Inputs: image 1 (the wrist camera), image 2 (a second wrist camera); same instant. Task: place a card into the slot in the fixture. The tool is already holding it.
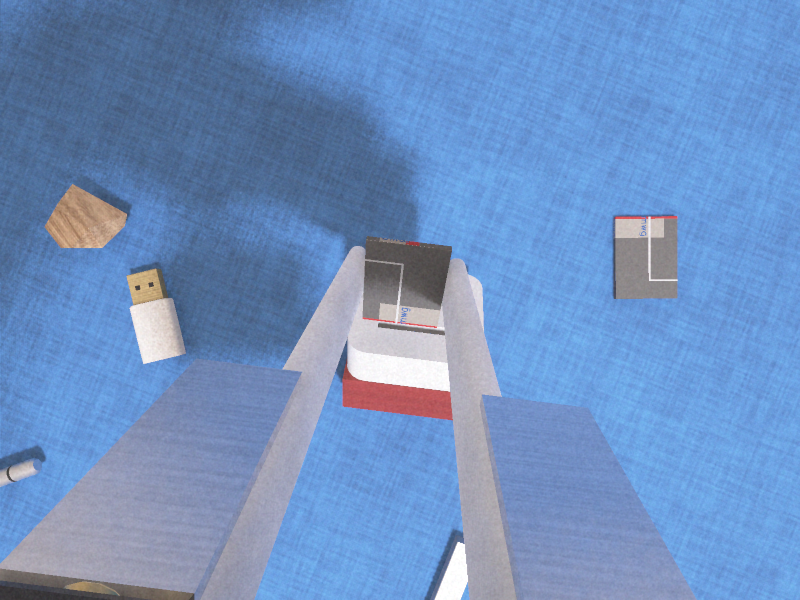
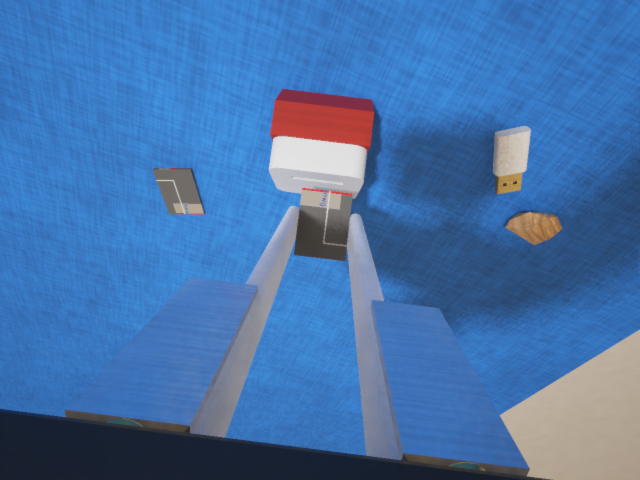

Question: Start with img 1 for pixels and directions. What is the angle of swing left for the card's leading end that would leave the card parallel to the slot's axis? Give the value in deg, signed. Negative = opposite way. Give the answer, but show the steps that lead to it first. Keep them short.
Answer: Leading end at (399, 321)
30 mm back along its center line: (408, 248)
If it were straight, that would be at (408, 249)
The difference has a component of 0.4 px left
At about 3.57 px/mm, that's 0.4 / 3.57 = 0.1 mm
Its tail end leans asin(0.1 / 30) = 0° that way
So: 0
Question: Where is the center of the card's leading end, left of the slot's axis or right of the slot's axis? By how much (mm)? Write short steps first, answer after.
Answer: Leading end at (399, 321), slot at (415, 327)
Gap along the axis ≈ 5.3 mm
Pushed straight in, it lands at (398, 332)
Its miss has a component of 16.1 px left
Scale that way ≈ 3.03 px/mm
Offset = 16.1 / 3.03 = 5.3 mm
So: Left, 5.3 mm
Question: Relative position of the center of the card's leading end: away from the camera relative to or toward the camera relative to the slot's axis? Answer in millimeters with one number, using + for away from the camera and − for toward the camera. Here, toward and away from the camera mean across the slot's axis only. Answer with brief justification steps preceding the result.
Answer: Img 1: leading end at (399, 321), slot at (415, 327)
Img 2: leading end at (327, 191), slot at (317, 180)
Let g be the gap along the axis, d the offset away from img 1's camera, and s the offset to the right in img 1
s ≈ -5.3 mm
In img 1 it looks 1.2 mm out along the axis: 0.67 g + 0.74 d + 0.02 s = 1.2
In img 2 it looks 4.3 mm out along the axis: 0.96 g + 0.28 d = 4.3
Solving: g = 5.4 mm, d = -3.1 mm
So: -3.1
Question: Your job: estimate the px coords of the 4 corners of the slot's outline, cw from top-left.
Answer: (378, 320), (452, 329), (452, 335), (377, 326)
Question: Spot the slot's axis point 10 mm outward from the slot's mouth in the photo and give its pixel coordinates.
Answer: (418, 306)
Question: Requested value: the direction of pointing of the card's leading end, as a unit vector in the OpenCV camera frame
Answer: [-0.08, 0.71, 0.70]
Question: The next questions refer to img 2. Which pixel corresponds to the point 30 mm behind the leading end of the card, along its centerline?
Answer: (319, 253)
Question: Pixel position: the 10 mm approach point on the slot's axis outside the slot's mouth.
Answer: (315, 200)
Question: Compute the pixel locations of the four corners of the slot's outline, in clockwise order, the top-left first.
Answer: (291, 176), (343, 183), (342, 184), (292, 178)
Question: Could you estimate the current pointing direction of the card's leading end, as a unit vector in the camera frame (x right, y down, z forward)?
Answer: [0.12, -0.99, 0.09]
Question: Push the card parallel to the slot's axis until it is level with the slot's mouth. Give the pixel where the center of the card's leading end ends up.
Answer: (328, 180)
